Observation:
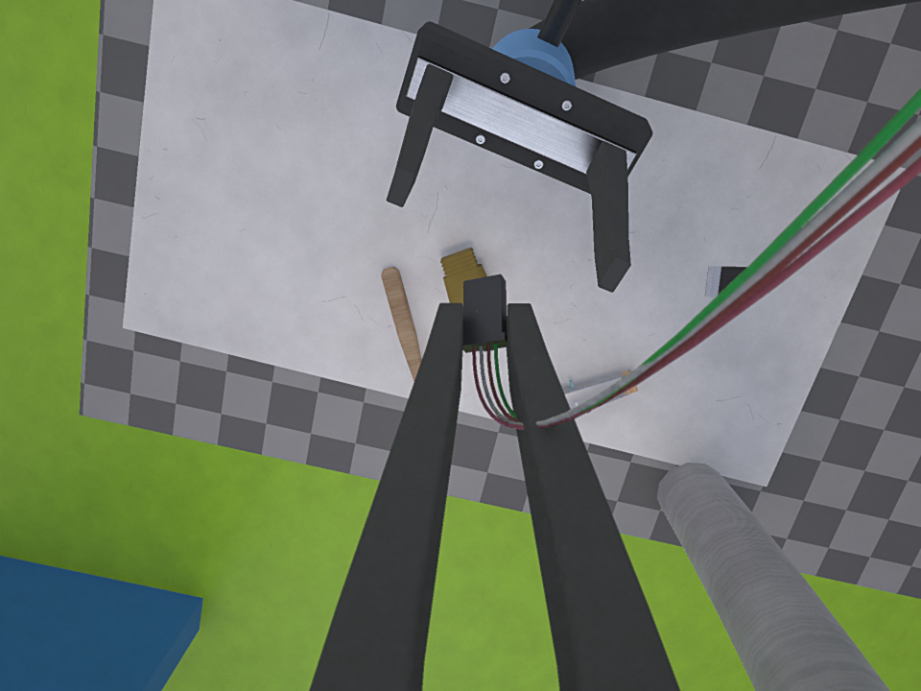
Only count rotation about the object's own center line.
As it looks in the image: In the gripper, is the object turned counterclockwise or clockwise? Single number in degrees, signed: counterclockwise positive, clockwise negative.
21
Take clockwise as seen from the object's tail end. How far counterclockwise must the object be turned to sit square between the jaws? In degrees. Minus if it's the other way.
-21
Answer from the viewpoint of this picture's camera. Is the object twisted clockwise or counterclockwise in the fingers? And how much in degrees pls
21° counterclockwise
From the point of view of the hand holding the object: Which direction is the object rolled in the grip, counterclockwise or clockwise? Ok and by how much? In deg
21° counterclockwise
